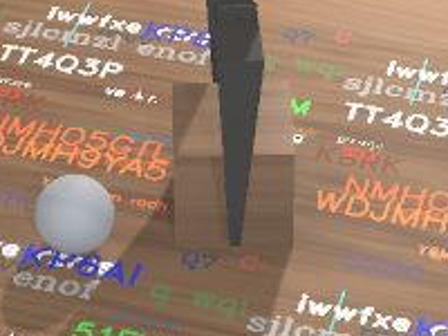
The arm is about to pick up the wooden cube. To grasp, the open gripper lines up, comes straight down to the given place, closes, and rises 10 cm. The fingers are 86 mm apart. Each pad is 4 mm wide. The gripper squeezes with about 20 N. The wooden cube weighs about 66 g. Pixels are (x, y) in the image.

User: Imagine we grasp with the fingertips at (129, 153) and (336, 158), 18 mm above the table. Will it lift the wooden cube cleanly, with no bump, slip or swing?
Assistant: Yes.
